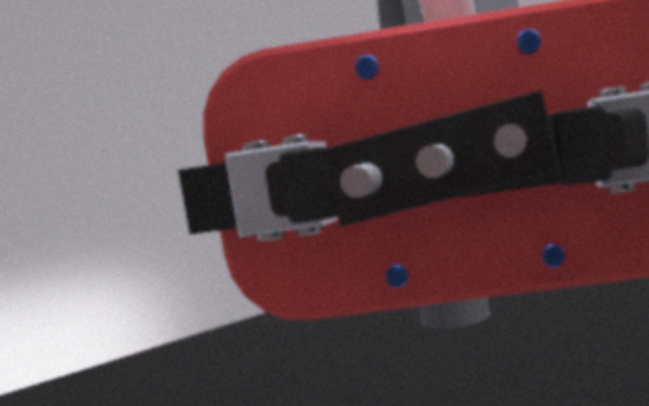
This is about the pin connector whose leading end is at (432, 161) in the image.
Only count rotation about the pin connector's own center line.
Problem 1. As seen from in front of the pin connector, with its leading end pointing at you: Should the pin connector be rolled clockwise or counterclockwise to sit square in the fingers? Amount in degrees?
clockwise, 7°
